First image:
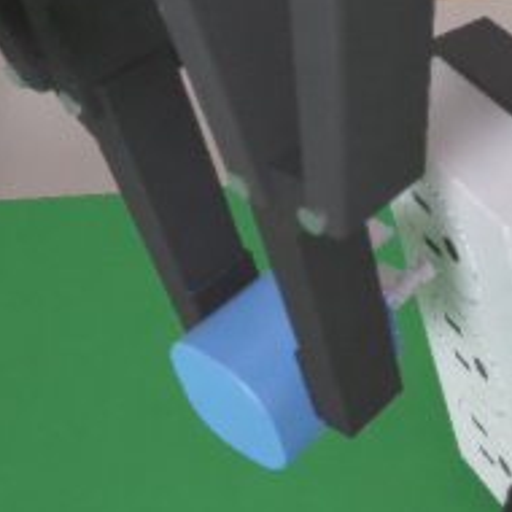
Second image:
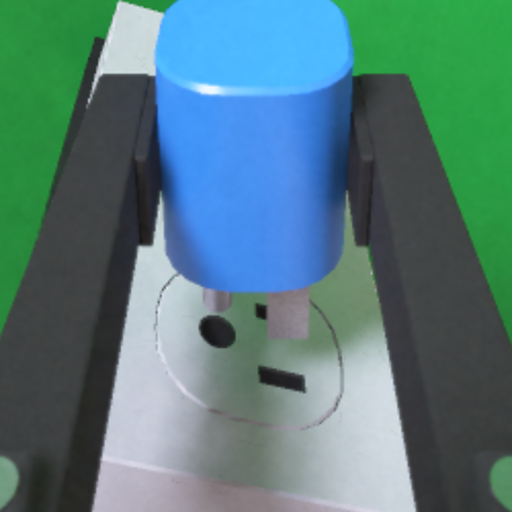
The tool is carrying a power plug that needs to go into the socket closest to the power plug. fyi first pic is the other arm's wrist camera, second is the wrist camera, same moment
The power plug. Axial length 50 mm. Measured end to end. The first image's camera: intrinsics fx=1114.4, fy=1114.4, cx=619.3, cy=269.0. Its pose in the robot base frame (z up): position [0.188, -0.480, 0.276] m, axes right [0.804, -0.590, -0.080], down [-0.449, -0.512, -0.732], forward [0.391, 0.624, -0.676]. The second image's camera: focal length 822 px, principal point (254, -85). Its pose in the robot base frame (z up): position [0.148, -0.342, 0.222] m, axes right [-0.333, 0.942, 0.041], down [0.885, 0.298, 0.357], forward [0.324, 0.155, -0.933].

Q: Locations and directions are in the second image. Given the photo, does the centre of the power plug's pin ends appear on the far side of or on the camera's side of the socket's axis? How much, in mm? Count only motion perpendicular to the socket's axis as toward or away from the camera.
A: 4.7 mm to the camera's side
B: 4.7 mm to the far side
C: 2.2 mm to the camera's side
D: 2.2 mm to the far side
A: C

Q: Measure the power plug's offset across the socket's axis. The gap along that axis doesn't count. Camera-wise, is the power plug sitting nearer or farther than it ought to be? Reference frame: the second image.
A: nearer

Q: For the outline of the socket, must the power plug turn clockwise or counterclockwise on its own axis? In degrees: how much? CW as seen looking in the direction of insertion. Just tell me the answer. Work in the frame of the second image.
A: 2° counterclockwise

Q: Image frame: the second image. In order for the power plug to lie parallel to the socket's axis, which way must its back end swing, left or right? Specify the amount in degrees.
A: 18° right

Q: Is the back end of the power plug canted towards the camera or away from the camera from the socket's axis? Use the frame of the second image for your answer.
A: towards

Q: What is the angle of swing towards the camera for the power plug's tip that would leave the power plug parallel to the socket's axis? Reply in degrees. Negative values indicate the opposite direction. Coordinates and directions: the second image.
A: 8

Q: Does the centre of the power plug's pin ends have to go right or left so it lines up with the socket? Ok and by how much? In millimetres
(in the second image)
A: 1.9 mm right

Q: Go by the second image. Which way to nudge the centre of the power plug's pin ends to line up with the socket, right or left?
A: right
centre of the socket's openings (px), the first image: (438, 236)
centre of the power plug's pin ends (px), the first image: (406, 255)
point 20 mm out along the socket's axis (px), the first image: (356, 277)
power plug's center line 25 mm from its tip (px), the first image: (322, 327)
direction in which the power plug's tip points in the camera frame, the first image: [0.56, -0.58, 0.59]
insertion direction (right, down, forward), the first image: [0.80, -0.45, 0.39]
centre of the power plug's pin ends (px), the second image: (254, 303)
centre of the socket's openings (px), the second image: (250, 339)
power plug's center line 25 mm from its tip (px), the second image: (254, 178)
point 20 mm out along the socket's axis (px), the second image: (292, 249)
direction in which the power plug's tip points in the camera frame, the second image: [0.00, 0.93, 0.37]
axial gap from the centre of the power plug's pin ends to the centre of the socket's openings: 8.9 mm
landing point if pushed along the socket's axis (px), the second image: (236, 342)
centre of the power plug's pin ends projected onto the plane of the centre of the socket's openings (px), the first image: (443, 237)
